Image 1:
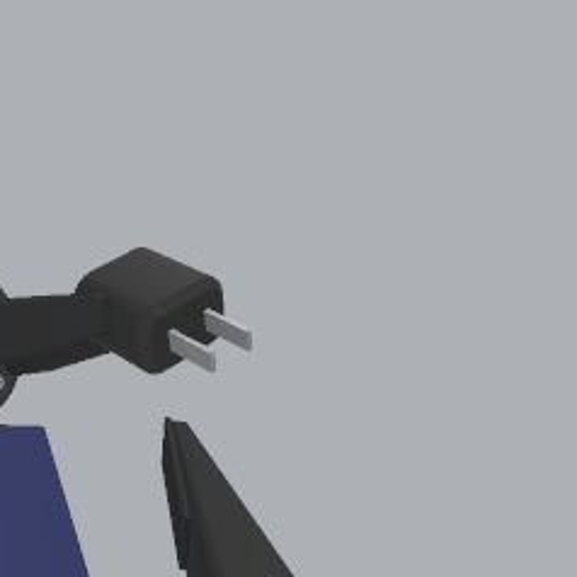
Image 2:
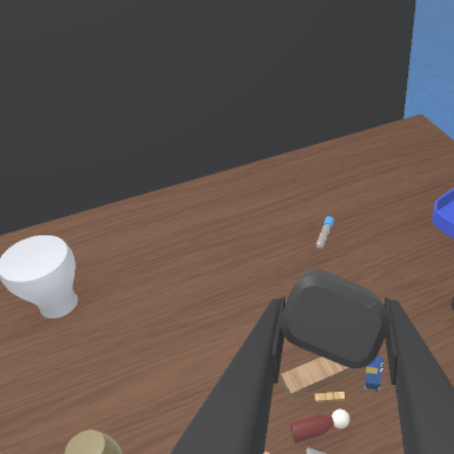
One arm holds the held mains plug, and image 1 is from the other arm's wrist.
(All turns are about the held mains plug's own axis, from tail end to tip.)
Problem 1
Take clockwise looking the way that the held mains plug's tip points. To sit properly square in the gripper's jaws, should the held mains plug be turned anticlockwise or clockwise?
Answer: anticlockwise
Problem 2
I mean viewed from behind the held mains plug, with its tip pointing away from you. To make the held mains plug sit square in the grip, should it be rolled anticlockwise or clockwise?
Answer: anticlockwise
